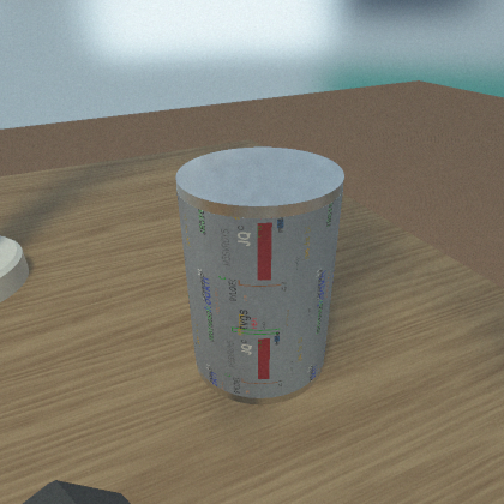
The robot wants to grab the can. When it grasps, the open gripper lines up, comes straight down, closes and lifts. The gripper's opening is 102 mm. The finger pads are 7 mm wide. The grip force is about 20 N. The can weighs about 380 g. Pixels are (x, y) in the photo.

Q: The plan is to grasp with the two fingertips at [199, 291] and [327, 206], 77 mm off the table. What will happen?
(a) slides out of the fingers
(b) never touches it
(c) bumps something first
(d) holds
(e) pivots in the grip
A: d
